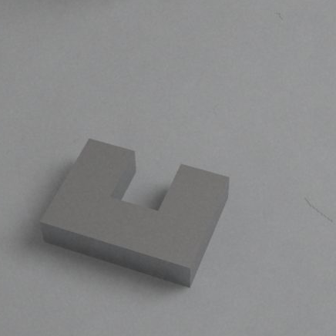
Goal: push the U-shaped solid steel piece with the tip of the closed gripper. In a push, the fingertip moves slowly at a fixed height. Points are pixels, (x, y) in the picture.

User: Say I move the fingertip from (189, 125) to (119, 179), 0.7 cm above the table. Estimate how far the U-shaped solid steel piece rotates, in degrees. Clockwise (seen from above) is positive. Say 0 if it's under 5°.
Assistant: -25
